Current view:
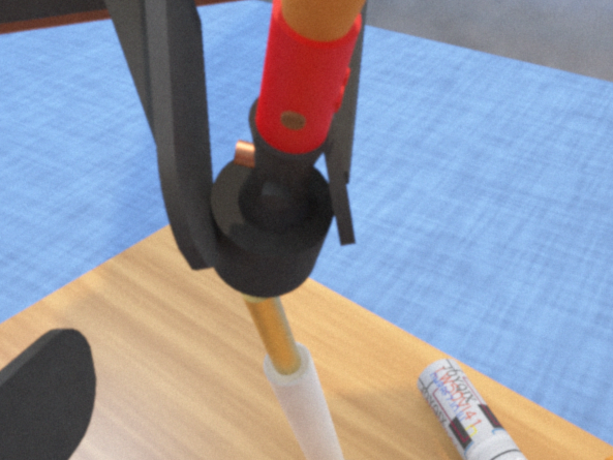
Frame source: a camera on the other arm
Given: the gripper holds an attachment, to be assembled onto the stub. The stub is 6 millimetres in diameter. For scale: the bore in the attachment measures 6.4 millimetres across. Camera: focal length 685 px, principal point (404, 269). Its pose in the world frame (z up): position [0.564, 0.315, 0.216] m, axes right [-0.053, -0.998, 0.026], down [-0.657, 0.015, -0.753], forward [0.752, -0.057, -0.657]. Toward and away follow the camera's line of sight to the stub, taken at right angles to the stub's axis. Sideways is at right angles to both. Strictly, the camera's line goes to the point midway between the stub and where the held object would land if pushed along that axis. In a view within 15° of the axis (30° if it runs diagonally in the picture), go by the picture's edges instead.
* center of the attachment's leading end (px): (263, 248)
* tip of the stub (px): (257, 287)
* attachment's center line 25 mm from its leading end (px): (282, 165)
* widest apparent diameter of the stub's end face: 36 px
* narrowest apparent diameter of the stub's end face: 30 px
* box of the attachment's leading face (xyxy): [208, 202, 316, 298]
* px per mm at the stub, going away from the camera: 5.0
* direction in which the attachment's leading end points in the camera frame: [-0.28, 0.39, 0.88]
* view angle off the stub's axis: 32 deg
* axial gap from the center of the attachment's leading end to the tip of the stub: 11.1 mm
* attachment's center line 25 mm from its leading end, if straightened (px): (226, 141)
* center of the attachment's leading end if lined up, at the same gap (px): (243, 252)
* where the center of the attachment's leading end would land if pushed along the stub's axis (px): (275, 283)

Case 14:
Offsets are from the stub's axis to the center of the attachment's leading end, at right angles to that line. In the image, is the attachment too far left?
No

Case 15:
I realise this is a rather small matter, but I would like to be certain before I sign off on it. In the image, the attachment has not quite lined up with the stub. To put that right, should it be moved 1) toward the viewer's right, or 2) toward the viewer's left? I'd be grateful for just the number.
2

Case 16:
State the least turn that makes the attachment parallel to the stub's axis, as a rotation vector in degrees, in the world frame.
[-16, 7, -5]

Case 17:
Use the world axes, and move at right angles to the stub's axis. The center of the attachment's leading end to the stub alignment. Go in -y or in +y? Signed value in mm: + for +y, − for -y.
3.1

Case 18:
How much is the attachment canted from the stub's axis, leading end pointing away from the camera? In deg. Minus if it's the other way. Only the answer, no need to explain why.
13

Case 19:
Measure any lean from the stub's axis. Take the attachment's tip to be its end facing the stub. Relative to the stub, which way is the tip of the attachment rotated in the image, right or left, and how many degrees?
Left, 13 degrees

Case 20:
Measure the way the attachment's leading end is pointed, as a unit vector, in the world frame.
[0.42, 0.23, -0.88]

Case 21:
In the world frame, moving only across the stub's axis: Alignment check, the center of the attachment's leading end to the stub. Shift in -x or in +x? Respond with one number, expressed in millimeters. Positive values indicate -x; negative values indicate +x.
0.5
